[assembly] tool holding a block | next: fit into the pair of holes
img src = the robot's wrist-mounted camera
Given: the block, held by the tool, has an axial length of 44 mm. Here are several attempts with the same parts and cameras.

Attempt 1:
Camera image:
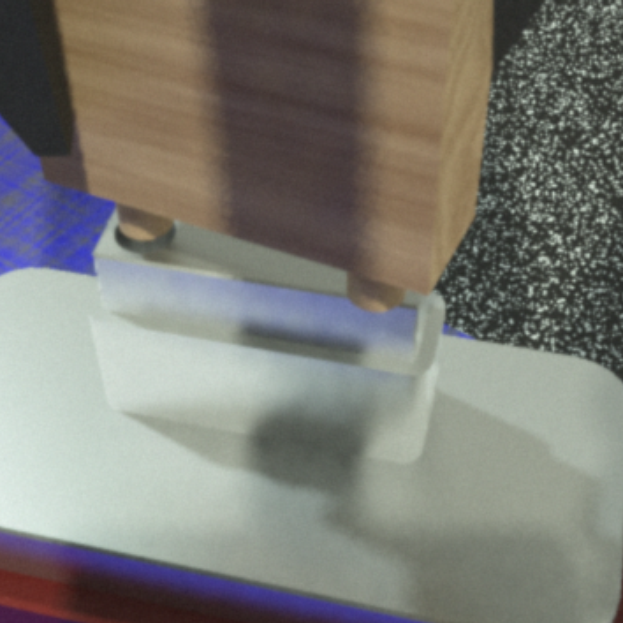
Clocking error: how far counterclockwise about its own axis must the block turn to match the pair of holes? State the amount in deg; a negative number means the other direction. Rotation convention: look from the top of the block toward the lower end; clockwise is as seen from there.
12.0
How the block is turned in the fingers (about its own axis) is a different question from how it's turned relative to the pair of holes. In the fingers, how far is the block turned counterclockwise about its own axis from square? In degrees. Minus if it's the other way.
-29.5
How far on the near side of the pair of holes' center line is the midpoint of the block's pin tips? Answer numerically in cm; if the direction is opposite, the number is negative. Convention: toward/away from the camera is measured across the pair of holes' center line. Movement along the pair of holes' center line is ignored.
0.4
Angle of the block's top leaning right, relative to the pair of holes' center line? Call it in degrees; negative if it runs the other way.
-1.0
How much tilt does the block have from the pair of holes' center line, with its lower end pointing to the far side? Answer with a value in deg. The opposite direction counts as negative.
-1.7
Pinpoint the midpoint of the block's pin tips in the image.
[257, 259]
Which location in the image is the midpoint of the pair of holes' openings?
[262, 250]
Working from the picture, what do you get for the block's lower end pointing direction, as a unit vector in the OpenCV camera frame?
[0.05, 0.64, 0.77]

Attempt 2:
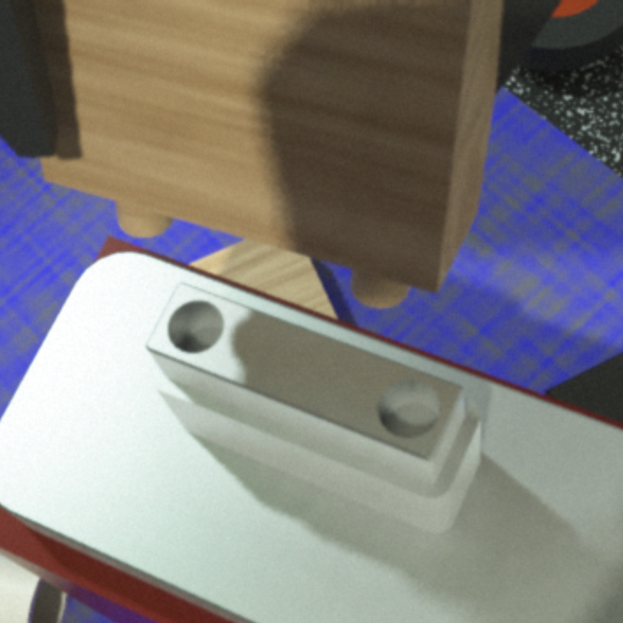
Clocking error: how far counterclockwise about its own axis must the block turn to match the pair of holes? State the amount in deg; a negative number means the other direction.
-3.2
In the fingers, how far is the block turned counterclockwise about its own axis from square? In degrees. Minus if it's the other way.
-27.2
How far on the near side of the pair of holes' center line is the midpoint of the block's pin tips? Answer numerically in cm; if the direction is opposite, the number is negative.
-0.8
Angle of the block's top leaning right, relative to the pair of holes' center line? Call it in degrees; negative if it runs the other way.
12.7
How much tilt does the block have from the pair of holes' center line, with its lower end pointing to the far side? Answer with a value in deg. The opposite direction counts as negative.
-15.5
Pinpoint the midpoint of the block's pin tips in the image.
[259, 255]
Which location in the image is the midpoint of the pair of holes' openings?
[298, 366]
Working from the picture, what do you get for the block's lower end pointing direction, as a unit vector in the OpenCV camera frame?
[0.03, 0.62, 0.79]

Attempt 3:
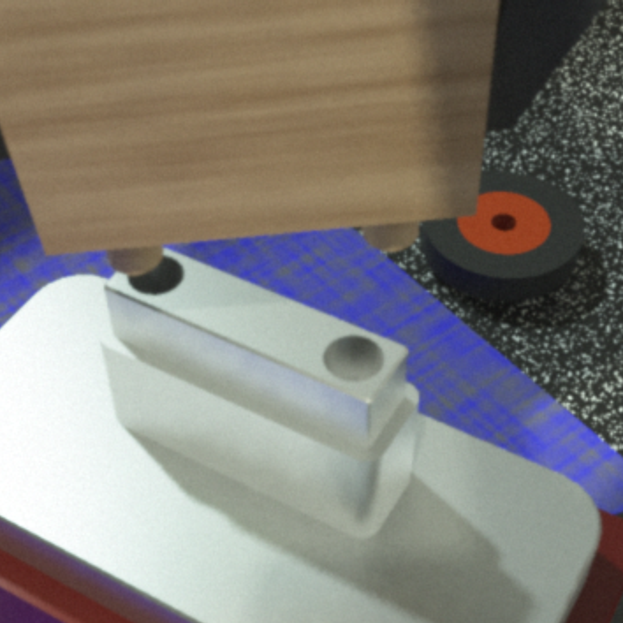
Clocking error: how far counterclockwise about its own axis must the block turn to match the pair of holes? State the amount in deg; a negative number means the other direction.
-33.9
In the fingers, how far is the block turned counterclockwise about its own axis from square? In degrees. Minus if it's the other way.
0.1
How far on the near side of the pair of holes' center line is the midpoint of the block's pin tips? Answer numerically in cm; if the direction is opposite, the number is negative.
0.3
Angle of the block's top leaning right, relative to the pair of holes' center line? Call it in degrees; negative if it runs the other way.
-2.9
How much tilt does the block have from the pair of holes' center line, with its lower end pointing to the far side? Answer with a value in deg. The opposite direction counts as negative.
5.0
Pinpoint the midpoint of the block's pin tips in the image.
[263, 245]
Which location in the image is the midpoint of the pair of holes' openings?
[251, 314]
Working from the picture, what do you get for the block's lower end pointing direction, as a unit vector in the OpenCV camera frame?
[0.08, 0.54, 0.84]

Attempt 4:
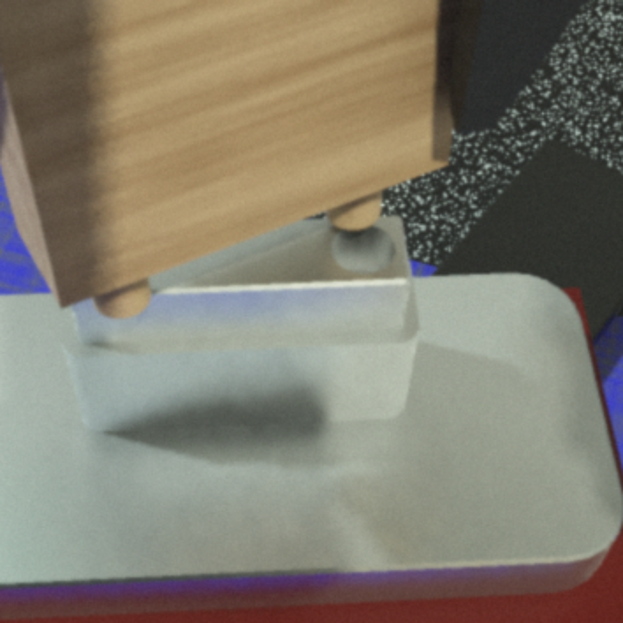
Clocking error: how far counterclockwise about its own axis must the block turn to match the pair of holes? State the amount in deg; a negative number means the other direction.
-24.3
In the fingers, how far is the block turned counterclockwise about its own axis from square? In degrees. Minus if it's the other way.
24.3
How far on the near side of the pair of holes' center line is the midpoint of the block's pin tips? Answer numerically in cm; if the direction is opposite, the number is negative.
0.2
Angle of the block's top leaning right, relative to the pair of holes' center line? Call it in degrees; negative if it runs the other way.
-1.3
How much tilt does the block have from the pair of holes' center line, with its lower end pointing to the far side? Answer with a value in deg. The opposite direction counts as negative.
-7.0
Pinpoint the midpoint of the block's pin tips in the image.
[240, 256]
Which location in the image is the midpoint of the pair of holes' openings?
[238, 253]
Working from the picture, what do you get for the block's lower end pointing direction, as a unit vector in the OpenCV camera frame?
[0.03, 0.62, 0.79]

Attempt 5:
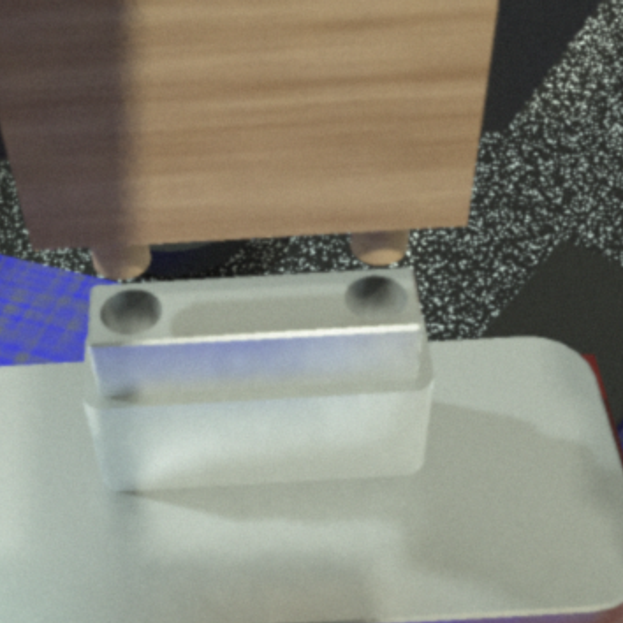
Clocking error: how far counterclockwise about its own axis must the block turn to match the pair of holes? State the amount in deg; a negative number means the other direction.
0.0
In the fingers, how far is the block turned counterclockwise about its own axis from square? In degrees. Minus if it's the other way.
0.0
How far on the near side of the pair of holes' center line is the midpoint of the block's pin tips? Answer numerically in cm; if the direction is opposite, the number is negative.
0.0
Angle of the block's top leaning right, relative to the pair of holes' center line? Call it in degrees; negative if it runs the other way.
0.0
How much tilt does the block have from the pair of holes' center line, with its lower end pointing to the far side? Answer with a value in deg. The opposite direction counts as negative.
0.0
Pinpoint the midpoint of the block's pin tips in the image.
[250, 256]
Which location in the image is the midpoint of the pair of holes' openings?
[253, 304]
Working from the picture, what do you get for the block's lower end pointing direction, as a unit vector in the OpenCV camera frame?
[0.03, 0.62, 0.79]

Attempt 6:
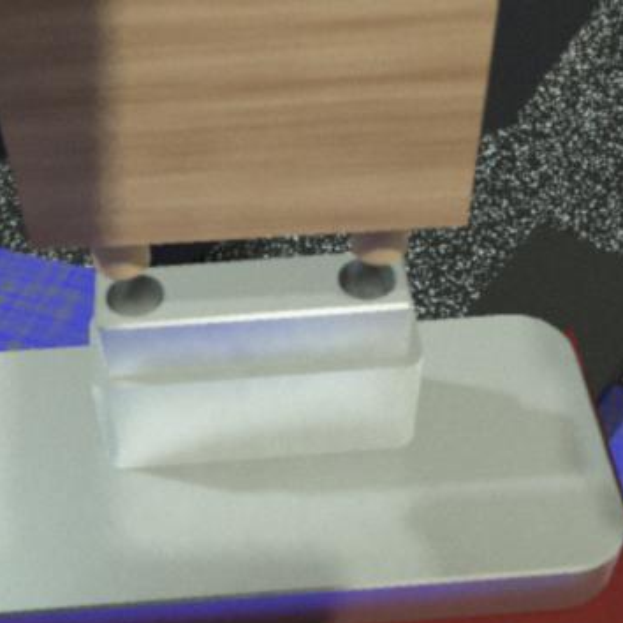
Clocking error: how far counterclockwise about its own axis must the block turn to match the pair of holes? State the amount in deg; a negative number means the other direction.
1.5
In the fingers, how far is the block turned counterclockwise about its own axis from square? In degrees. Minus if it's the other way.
0.0
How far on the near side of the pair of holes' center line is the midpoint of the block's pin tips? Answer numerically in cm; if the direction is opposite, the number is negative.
0.7
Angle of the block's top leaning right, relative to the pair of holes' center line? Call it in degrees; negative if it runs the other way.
-0.2
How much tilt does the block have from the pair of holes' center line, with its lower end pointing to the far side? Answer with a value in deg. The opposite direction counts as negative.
-0.6
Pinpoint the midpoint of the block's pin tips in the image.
[250, 256]
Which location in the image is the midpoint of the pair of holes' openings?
[251, 286]
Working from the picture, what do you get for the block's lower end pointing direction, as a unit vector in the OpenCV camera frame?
[0.03, 0.62, 0.79]

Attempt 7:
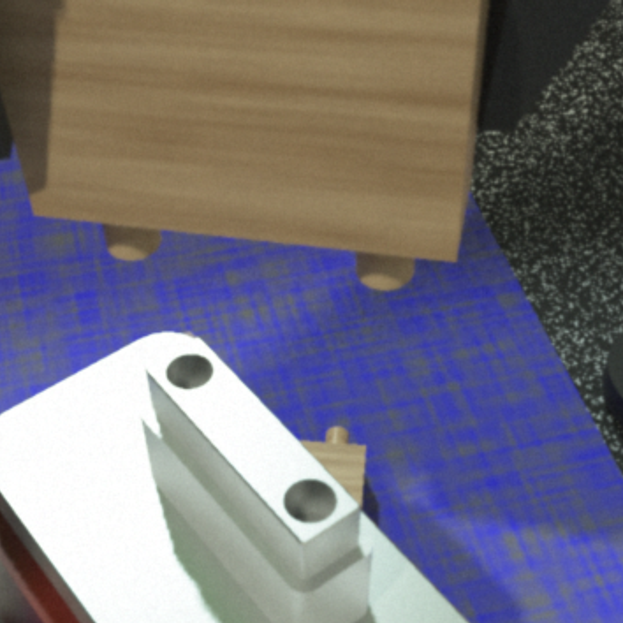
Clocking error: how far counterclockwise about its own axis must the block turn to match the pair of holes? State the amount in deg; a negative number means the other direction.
-40.8
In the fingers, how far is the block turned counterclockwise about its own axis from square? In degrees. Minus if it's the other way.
-15.7
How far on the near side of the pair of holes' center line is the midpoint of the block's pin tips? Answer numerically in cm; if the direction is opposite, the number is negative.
0.5
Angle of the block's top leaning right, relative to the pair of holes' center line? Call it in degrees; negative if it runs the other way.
-1.3
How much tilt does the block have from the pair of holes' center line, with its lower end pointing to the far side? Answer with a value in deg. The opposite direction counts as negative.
-1.8
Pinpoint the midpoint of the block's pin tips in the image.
[257, 259]
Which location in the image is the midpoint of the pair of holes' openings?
[247, 433]
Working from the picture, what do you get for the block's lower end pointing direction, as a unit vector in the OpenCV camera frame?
[0.06, 0.64, 0.77]

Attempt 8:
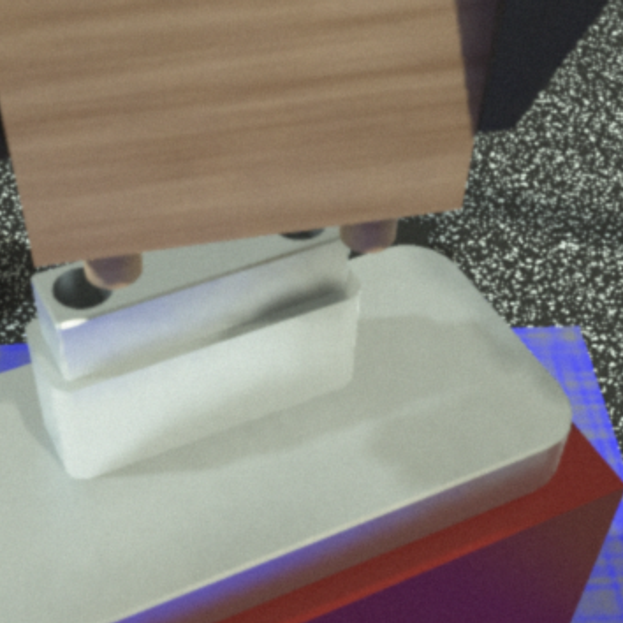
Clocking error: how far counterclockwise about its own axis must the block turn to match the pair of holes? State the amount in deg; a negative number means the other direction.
14.5
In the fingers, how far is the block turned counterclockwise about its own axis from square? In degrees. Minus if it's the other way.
8.5
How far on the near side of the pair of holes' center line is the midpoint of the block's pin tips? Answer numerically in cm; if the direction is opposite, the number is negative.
1.0
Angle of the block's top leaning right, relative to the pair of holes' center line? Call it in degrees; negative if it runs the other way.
-0.5
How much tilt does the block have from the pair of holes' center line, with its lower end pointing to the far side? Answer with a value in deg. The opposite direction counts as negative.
2.8
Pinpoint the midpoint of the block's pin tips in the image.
[242, 254]
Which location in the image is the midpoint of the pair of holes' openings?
[193, 253]
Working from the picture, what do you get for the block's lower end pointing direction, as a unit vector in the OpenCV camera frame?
[0.00, 0.61, 0.80]
